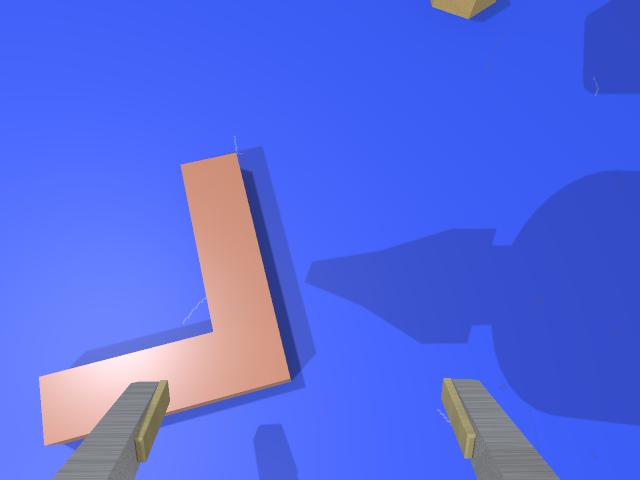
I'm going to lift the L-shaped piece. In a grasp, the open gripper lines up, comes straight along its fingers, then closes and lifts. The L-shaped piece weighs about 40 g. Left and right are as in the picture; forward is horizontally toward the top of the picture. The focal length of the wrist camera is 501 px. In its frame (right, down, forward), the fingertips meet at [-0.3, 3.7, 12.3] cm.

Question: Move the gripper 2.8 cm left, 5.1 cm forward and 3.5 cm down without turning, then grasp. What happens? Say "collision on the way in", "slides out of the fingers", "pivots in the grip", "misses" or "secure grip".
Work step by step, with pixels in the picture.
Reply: Open fingertips: [130, 240] and [324, 240]
Their height above the table: 2.6 cm
Way in: clear.
Between the pads: nothing. They close 1.3 cm short of it.
Answer: misses
